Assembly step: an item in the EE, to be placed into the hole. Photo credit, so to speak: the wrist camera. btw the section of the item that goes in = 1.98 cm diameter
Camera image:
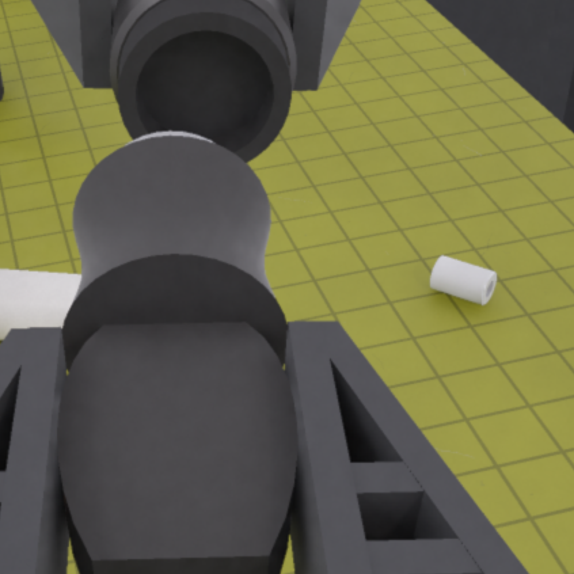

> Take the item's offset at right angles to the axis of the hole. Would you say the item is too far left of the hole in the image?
Yes
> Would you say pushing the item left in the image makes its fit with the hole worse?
Yes
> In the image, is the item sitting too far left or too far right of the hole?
Left
